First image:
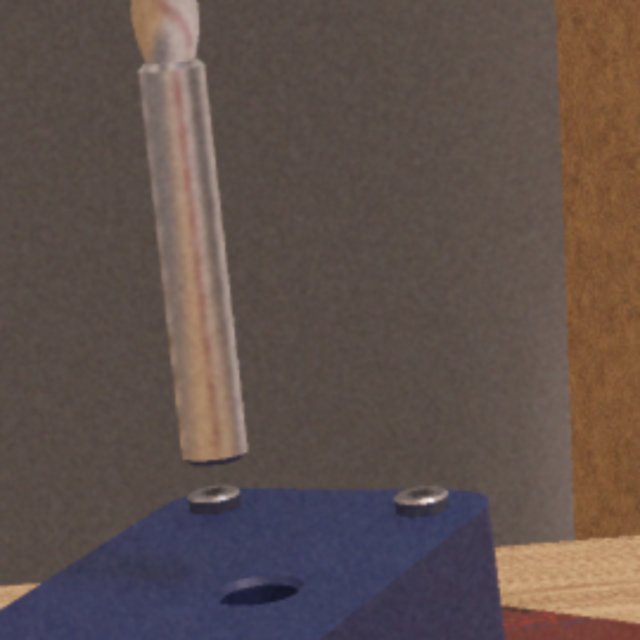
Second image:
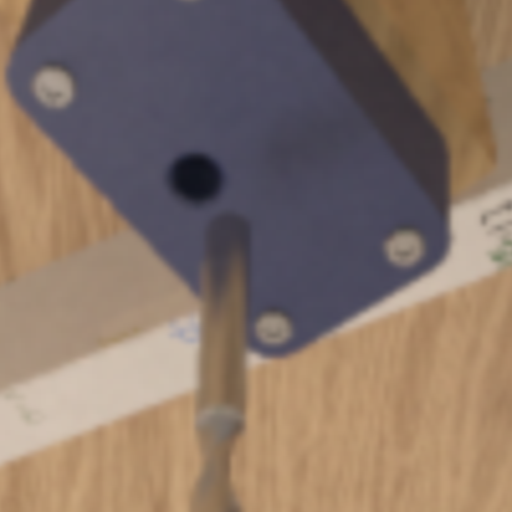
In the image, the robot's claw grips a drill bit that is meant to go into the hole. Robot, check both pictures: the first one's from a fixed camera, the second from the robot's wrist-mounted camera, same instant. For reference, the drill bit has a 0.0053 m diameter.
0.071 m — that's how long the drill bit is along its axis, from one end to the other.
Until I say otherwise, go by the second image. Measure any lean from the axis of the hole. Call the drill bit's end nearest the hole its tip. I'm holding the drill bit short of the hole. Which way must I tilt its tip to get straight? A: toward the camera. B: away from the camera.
B
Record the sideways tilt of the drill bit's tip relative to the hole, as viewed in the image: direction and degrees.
Left, 3.4°
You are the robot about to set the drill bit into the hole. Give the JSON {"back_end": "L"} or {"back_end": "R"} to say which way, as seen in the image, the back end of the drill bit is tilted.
{"back_end": "R"}
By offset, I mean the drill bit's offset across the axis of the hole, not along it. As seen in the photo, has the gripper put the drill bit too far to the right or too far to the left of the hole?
It has put it too far to the right.
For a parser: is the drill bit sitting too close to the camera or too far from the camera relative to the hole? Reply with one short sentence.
It is too close to the camera.
